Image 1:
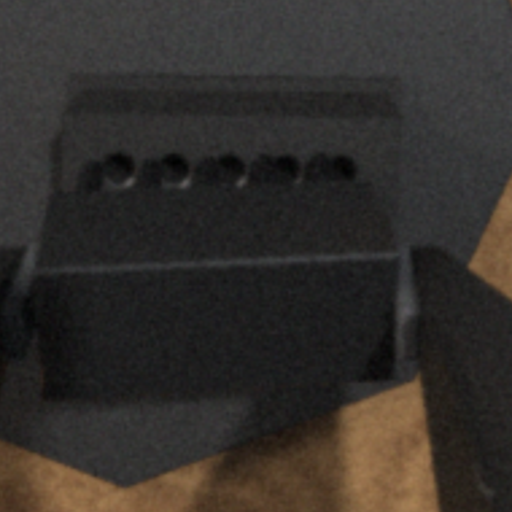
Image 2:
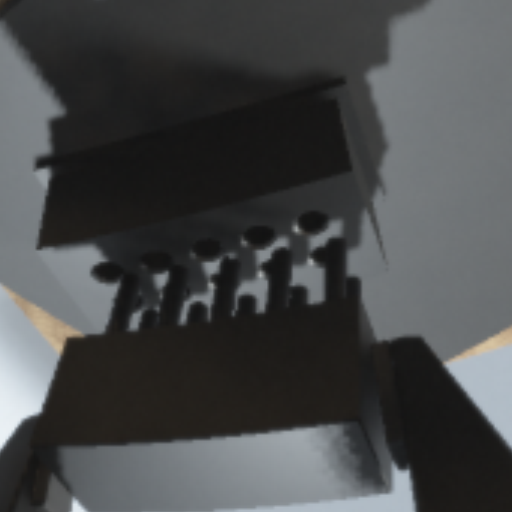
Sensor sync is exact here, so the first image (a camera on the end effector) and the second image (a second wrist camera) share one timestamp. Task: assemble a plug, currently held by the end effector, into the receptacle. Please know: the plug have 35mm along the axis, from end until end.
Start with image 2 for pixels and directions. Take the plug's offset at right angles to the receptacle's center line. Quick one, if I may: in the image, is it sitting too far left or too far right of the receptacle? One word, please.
right

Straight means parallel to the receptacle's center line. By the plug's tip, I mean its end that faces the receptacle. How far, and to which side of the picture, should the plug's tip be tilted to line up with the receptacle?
9° to the left

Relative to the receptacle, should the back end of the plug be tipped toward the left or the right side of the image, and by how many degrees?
Toward the right side, 9 degrees

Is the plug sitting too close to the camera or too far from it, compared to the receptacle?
Too far

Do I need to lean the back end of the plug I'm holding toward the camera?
No.
